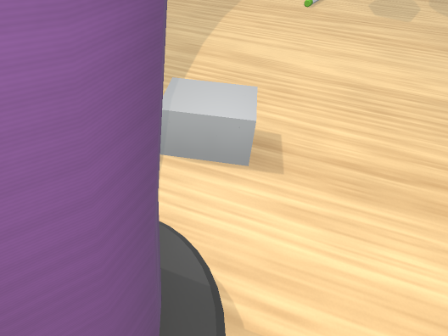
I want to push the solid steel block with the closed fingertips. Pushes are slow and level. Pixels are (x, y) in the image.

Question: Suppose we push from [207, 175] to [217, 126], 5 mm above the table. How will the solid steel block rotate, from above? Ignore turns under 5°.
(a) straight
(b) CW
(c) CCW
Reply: c
